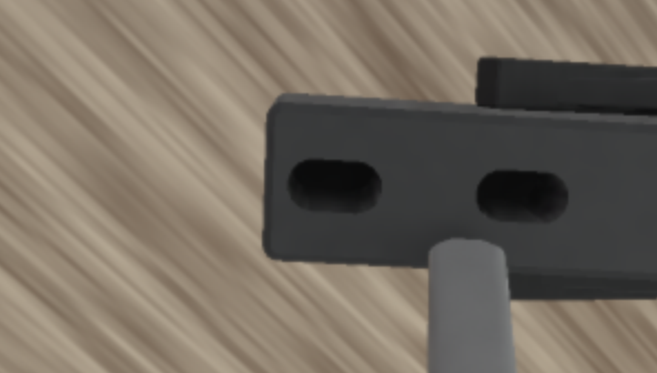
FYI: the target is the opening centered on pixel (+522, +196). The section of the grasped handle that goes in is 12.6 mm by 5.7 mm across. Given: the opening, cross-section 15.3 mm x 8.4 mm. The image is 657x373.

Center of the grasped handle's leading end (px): (466, 248)
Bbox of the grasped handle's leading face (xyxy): [444, 238, 489, 258]
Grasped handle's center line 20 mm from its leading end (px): (469, 303)
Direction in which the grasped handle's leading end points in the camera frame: [0.01, -0.54, 0.84]
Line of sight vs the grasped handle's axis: 25°
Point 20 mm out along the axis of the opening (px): (540, 211)
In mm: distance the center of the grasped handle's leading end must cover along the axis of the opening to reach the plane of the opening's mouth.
Can't tell exactly when looking along the axis: roughly 0 to 14 mm. A look from the side would settle it.
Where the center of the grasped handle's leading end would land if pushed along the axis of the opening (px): (466, 248)
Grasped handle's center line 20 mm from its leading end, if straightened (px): (479, 268)
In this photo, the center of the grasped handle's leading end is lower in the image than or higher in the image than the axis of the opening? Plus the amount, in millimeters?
Lower, 8 mm
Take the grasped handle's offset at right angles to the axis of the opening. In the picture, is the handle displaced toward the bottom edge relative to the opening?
Yes
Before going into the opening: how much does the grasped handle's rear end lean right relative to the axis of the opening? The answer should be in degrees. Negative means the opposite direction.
-4
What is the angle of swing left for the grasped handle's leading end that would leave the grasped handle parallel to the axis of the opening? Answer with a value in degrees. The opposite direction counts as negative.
4
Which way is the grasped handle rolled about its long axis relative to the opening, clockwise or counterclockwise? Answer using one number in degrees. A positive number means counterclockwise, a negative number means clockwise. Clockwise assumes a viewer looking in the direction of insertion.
1
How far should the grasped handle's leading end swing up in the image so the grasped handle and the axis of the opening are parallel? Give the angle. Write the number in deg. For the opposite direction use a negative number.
-16
